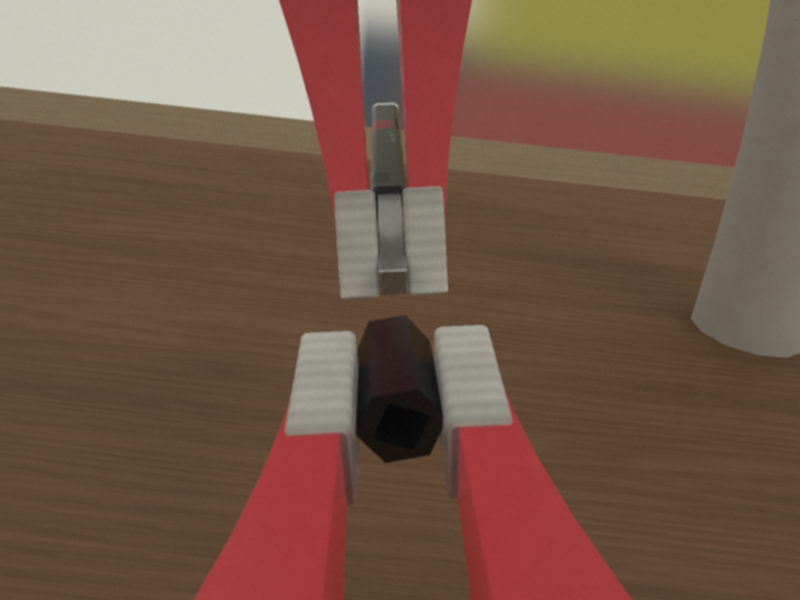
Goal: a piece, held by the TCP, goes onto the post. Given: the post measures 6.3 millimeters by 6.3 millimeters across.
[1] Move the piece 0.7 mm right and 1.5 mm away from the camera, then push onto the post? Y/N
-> No. Swing the piece's tail end 7° away from the camera, pivoting on its leading end. Twist it 23° counterclockwise, as seen from its tail end. Then make that move, and slide it straight on.
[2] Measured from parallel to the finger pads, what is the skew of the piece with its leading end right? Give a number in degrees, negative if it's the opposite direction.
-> -2
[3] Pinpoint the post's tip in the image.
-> (393, 282)
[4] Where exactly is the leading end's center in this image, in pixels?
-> (392, 346)
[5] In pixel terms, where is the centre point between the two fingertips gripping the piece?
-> (396, 364)
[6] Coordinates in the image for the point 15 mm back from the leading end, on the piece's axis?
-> (397, 389)
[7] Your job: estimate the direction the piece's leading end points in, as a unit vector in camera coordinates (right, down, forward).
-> [-0.08, -0.40, 0.91]
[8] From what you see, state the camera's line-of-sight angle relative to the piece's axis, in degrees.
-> 28
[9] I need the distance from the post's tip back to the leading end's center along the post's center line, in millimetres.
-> 26.3
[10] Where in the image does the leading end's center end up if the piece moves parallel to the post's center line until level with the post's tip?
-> (390, 276)
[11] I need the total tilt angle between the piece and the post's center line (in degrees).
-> 7
